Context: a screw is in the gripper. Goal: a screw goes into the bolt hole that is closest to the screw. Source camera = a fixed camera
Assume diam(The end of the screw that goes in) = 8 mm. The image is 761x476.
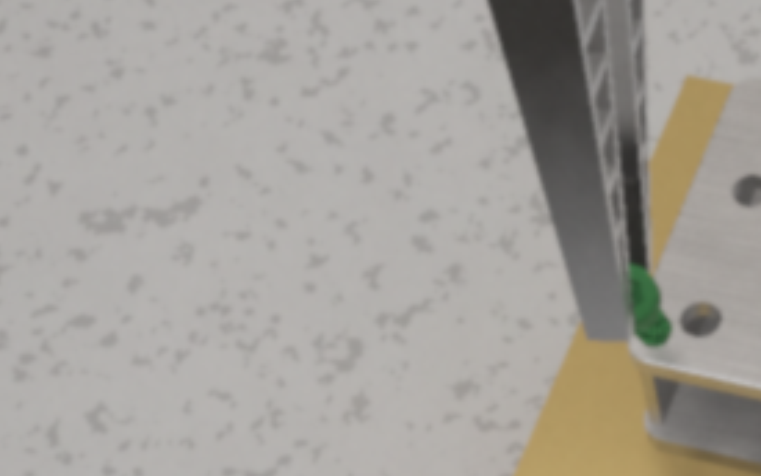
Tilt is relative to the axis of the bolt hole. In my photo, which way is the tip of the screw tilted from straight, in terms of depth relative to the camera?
Away from the camera
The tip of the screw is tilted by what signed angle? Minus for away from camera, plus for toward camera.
-26°
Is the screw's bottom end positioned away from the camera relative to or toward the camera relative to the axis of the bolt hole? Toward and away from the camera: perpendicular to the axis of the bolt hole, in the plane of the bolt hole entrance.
toward
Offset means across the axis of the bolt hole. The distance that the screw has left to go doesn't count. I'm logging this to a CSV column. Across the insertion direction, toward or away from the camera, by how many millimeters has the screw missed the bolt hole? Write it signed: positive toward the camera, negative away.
4.6
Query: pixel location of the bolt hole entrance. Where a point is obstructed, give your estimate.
(700, 319)
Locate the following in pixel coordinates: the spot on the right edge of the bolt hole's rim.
(721, 315)
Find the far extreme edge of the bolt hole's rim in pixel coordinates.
(697, 302)
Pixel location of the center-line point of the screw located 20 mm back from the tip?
(644, 317)
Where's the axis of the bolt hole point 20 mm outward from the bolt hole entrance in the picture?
(691, 267)
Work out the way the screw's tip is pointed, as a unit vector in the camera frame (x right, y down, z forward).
[0.02, 0.23, 0.97]
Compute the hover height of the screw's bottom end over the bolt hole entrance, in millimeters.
6.1
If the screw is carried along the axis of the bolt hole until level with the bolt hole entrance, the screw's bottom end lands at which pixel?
(657, 345)
